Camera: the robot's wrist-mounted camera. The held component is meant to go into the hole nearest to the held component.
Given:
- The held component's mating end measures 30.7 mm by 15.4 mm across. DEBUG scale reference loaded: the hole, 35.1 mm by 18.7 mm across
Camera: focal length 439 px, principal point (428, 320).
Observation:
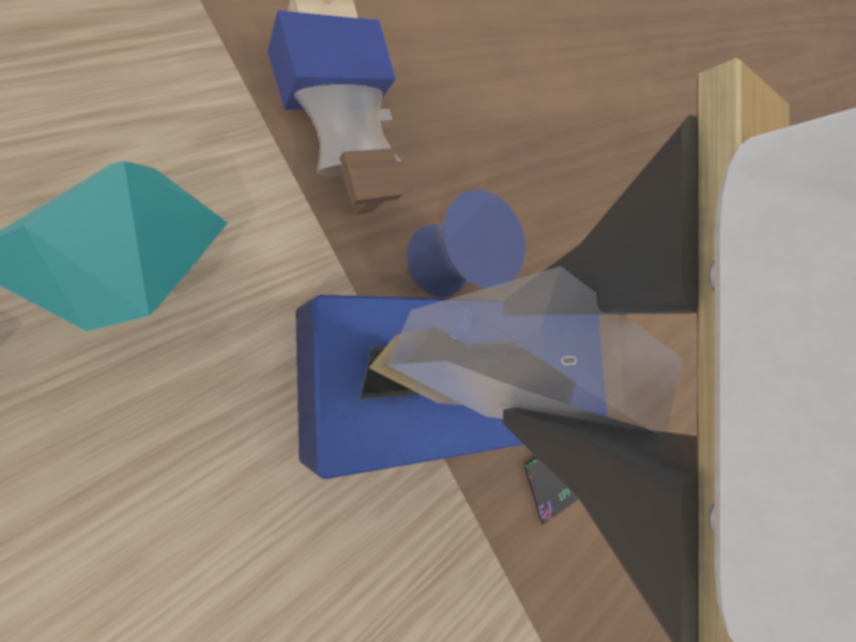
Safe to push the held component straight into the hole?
No. Twist the held component 28.3° counterclockwise, as seen from its tail end. Then slide it straight in.
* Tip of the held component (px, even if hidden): (410, 366)
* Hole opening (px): (403, 370)
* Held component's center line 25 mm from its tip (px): (444, 365)
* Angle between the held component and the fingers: 9.8°
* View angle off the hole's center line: 25.5°
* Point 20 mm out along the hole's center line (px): (427, 369)
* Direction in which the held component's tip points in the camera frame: [-0.48, 0.11, 0.87]
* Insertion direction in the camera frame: [-0.48, 0.11, 0.87]
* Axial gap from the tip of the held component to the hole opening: 7 mm
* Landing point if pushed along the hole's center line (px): (402, 367)
